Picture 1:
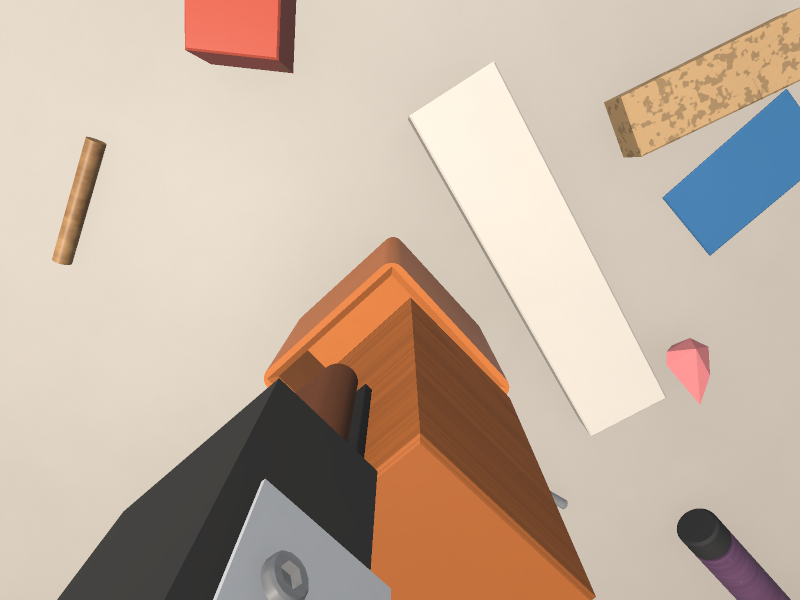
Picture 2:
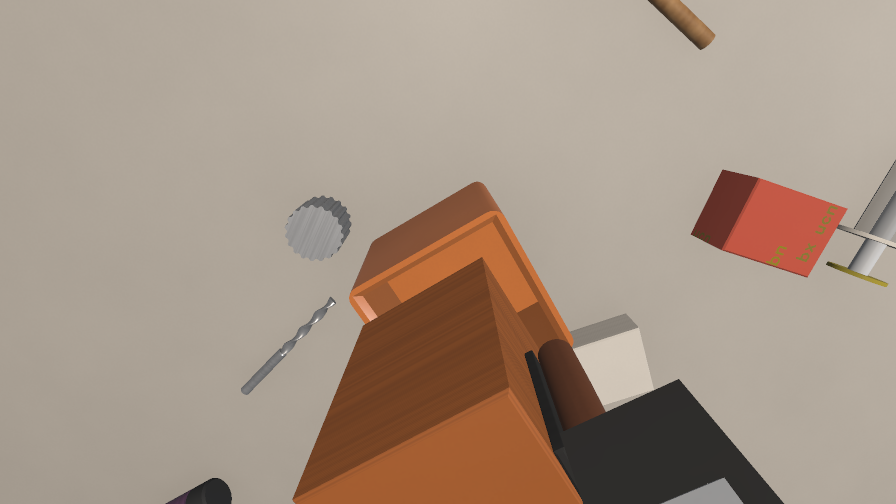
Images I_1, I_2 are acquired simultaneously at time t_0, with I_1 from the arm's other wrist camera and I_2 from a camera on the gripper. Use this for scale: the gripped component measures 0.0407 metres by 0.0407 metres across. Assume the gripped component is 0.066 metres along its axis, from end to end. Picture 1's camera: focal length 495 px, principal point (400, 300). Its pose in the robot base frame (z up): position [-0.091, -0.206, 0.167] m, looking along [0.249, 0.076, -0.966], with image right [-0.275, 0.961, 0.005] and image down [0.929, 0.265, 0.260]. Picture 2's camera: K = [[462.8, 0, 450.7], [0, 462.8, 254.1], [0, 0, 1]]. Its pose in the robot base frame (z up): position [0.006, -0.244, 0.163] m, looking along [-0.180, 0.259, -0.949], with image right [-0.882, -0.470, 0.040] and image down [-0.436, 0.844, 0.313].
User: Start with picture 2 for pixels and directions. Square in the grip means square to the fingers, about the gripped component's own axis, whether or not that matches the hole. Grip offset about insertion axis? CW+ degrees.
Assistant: -2°

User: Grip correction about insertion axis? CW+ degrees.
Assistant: +2°

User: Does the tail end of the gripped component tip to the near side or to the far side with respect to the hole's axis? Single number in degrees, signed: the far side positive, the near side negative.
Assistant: -1

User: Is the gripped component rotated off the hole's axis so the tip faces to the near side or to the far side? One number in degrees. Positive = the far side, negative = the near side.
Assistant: 1

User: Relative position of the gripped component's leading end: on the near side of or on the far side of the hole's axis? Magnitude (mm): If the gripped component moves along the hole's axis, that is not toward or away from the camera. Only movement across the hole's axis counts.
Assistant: 5 mm to the far side

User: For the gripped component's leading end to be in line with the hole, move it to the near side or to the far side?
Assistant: Near side

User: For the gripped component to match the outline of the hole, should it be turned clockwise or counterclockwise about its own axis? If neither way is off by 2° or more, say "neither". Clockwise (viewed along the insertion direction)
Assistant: neither

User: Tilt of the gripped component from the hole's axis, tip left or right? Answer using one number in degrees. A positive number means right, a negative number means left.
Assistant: 2

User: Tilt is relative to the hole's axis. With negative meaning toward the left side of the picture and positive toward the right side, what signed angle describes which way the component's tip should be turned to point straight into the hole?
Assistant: -2°

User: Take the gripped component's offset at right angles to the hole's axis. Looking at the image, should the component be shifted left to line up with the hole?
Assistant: No
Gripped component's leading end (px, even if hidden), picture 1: (407, 394)
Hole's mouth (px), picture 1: (387, 383)
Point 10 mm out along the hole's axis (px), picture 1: (386, 399)
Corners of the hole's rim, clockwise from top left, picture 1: (276, 379), (391, 276), (496, 388), (382, 479)
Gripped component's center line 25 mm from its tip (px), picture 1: (408, 445)
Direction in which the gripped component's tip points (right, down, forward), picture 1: [0.00, -0.30, 0.95]
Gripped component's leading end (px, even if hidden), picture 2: (457, 344)
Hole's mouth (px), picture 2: (464, 321)
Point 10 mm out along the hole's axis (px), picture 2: (466, 336)
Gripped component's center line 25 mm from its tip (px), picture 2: (459, 393)
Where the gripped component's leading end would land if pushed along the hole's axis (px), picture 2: (456, 337)
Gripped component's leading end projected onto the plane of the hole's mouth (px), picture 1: (406, 387)
